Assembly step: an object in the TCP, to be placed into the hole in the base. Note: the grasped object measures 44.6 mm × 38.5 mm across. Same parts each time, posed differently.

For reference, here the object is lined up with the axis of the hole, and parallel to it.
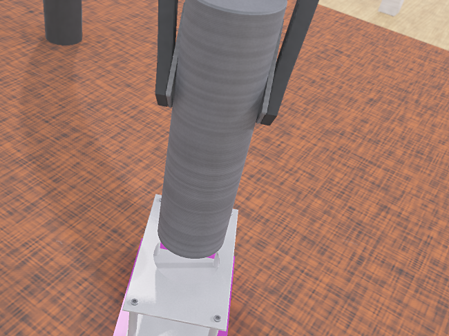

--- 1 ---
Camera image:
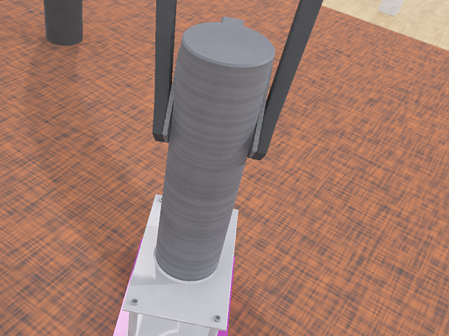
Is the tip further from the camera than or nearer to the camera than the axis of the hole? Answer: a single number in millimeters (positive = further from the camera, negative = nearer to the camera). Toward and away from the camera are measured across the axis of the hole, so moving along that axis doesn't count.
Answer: 0.0
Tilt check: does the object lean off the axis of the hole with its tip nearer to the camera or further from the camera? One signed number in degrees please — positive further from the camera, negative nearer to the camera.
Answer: 0
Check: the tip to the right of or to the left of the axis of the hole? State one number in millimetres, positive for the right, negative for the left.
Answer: 0.3
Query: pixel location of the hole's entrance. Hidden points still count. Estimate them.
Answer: (186, 257)

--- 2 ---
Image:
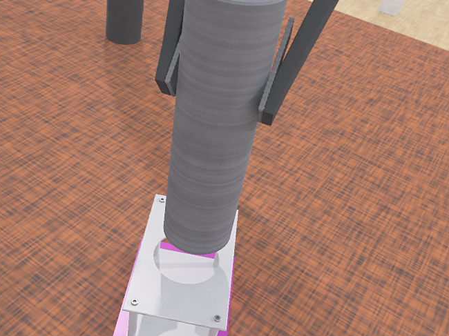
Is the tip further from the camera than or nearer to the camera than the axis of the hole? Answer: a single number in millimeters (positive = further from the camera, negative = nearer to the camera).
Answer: 0.9
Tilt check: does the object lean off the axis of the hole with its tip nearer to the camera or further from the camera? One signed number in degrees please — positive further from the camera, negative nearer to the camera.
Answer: 0
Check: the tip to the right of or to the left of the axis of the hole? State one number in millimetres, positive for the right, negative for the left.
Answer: 2.9
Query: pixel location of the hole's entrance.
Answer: (186, 257)

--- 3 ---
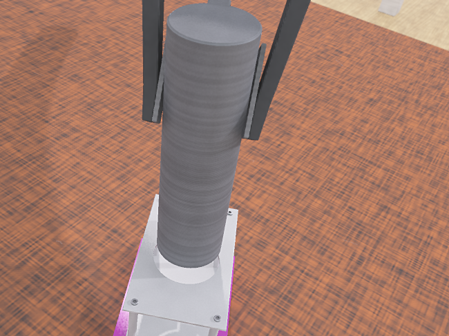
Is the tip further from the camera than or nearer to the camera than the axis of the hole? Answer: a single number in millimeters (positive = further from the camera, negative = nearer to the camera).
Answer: 4.6
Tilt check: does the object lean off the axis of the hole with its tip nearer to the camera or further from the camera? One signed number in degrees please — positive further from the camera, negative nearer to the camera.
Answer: 1
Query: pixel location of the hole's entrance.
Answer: (186, 257)

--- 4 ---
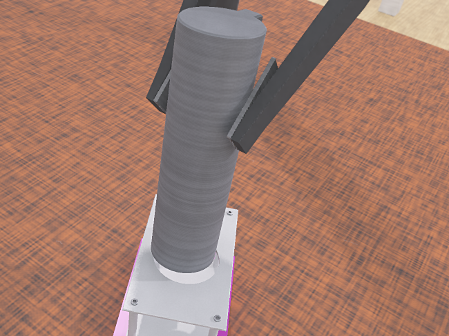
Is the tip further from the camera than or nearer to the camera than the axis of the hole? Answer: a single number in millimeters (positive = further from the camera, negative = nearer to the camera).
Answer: 1.2
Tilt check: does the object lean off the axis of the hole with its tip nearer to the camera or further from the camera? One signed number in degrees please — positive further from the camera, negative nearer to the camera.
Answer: -6
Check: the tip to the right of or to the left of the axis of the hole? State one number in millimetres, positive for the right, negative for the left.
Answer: -2.9
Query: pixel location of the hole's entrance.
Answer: (186, 257)

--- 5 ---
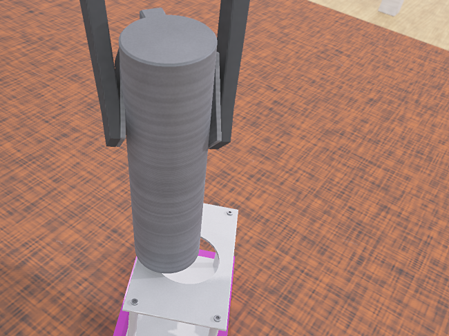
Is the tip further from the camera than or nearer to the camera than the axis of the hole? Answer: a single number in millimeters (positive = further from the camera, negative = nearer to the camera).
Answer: 1.6
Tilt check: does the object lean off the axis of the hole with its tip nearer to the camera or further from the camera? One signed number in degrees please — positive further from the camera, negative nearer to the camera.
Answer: 5
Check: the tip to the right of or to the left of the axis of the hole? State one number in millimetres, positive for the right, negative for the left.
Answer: -12.4
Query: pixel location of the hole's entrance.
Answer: (186, 257)

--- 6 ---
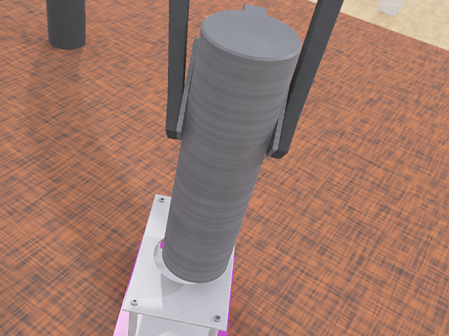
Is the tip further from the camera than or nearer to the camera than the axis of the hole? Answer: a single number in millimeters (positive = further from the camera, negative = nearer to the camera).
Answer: -7.6
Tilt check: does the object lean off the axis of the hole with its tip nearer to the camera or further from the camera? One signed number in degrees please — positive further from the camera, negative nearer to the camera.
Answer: 1
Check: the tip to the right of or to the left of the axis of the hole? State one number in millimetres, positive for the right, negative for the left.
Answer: 4.8
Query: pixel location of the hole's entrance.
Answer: (186, 257)

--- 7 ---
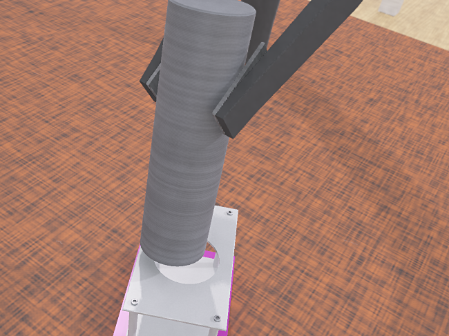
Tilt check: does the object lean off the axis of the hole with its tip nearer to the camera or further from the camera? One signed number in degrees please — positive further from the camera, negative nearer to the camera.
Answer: -10
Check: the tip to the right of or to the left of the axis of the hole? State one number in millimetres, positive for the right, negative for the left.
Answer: -9.3
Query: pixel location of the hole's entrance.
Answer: (186, 257)
